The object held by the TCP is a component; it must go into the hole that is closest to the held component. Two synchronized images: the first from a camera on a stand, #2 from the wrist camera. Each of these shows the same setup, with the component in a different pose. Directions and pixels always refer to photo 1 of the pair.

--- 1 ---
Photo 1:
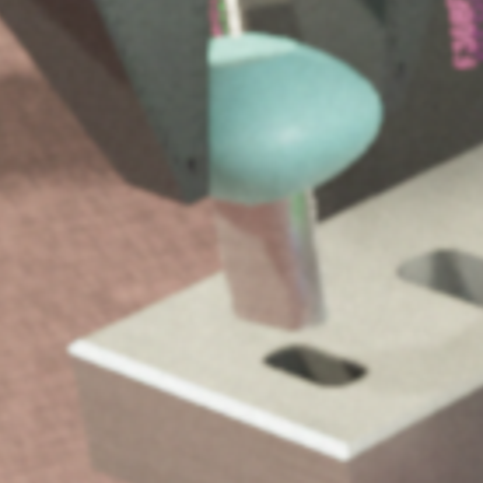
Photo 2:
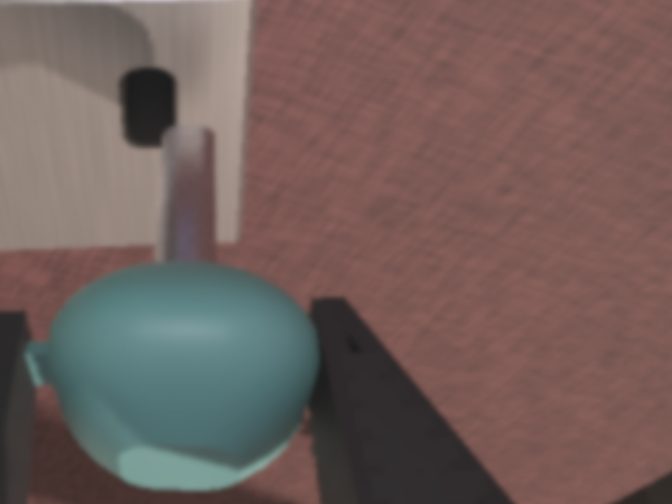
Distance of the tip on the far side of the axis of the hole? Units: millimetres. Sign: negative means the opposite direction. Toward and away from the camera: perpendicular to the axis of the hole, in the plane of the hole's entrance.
-5

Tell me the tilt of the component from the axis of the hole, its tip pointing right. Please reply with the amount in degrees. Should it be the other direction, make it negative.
1

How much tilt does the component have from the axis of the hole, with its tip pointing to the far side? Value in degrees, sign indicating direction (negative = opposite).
-7

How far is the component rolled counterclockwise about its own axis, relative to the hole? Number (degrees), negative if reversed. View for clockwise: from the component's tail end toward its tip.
0

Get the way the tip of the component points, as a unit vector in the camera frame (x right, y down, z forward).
[0.07, 0.90, 0.42]

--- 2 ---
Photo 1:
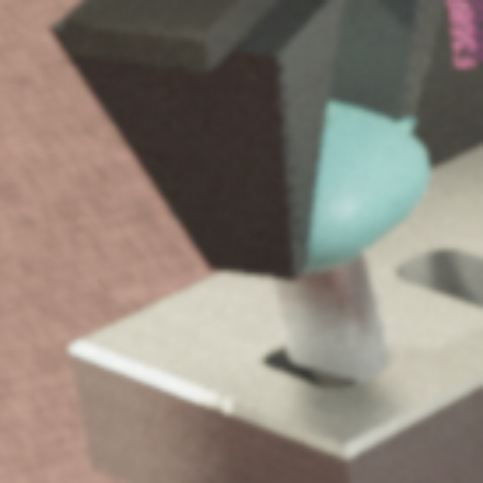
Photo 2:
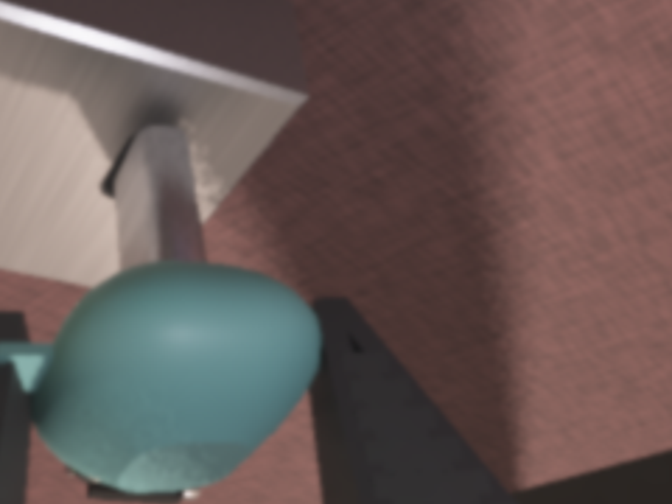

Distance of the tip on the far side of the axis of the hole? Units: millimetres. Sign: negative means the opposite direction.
-4

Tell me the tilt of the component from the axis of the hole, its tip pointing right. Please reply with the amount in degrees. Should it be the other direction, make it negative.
5

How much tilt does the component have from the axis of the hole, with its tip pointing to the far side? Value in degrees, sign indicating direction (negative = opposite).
4

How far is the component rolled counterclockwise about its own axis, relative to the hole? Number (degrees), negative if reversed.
6

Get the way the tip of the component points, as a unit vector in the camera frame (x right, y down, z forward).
[0.10, 0.79, 0.60]

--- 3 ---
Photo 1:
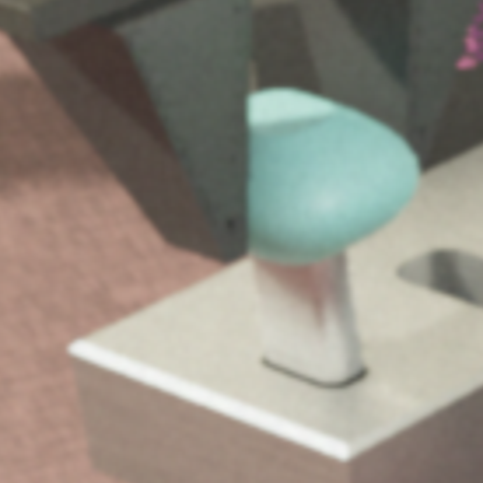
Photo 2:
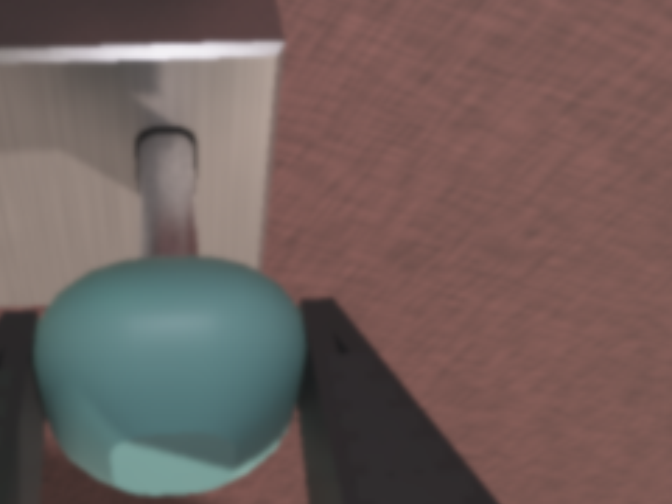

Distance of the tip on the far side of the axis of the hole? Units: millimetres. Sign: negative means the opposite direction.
0

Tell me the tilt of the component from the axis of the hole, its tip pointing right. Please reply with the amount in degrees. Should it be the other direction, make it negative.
0

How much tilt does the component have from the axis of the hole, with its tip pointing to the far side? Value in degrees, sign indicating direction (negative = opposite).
0

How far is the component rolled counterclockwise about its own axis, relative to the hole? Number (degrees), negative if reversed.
0

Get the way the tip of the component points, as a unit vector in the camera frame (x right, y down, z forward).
[0.03, 0.85, 0.53]

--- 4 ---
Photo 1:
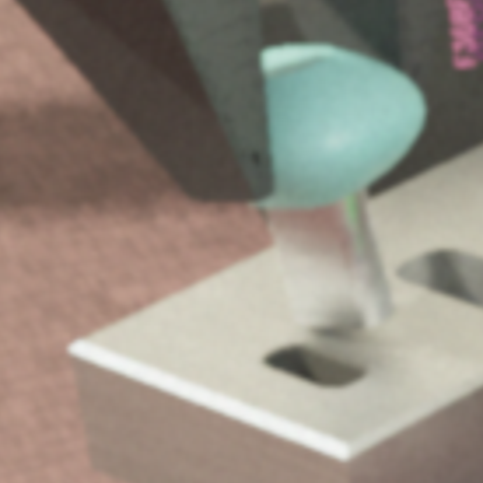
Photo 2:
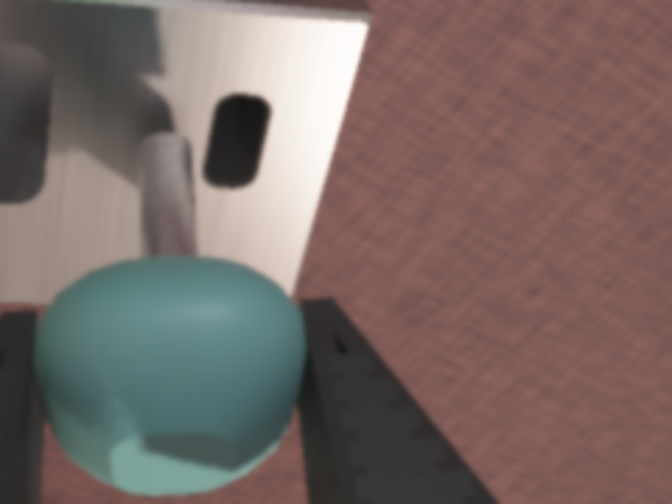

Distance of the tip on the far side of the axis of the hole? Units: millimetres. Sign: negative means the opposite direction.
11

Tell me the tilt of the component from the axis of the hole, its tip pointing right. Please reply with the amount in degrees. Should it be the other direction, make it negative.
6

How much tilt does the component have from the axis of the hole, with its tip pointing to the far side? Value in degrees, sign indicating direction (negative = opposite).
-8

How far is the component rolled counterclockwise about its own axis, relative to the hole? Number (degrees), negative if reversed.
8

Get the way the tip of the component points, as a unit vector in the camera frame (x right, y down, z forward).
[0.16, 0.89, 0.42]
